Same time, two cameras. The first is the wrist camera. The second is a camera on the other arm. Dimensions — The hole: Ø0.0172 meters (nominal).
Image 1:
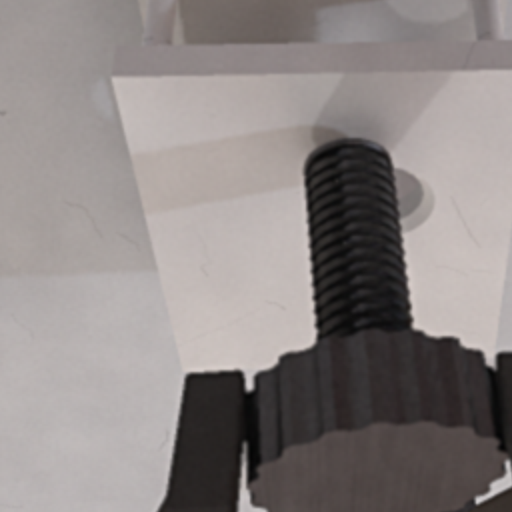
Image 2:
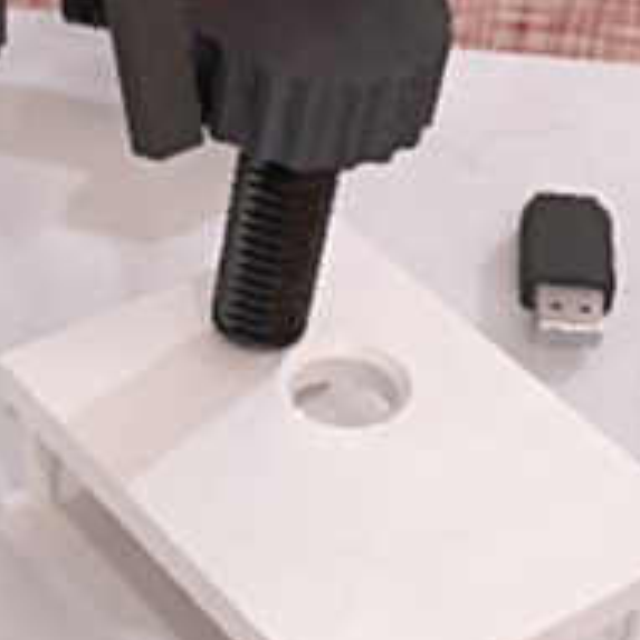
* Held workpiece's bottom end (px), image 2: (258, 322)
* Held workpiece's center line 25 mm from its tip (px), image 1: (360, 284)
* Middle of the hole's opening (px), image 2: (344, 382)
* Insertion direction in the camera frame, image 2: [-0.02, 0.74, 0.67]
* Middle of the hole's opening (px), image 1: (378, 203)
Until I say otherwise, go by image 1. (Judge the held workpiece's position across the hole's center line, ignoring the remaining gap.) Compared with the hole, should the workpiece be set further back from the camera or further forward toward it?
Further back
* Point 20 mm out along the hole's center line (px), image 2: (357, 283)
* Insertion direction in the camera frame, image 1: [-0.11, -0.77, 0.62]
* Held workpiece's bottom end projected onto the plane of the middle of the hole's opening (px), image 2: (256, 339)
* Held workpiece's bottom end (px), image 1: (347, 164)
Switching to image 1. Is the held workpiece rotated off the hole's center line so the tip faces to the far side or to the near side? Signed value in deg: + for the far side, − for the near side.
-3
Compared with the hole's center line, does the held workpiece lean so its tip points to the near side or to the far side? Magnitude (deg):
3° to the near side
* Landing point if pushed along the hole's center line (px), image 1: (347, 148)
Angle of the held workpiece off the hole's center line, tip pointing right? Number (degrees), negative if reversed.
-3
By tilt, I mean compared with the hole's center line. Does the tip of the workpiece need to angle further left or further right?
Further right
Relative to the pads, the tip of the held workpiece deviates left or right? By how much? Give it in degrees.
3° left
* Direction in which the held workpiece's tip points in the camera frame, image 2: [-0.10, 0.73, 0.68]
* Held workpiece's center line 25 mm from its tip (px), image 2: (282, 198)
